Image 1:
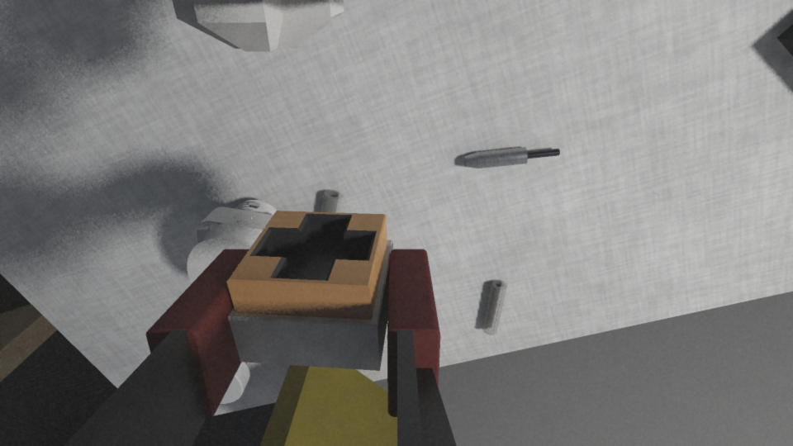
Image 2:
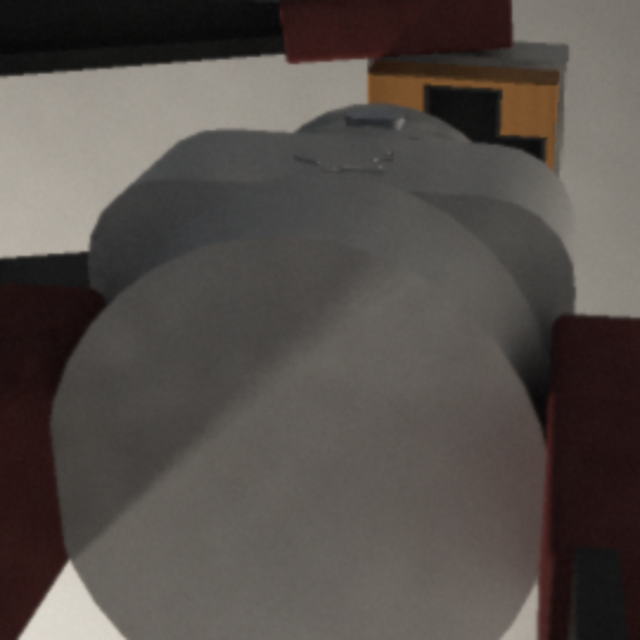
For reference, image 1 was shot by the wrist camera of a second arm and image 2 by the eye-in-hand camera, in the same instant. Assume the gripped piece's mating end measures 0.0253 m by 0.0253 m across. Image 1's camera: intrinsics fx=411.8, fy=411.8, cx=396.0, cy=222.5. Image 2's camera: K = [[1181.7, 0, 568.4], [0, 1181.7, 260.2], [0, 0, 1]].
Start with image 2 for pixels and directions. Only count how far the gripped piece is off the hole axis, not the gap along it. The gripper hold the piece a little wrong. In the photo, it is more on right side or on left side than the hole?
Left side
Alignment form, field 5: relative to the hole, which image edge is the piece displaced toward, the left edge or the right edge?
Left edge
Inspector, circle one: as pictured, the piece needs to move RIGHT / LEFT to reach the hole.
Right
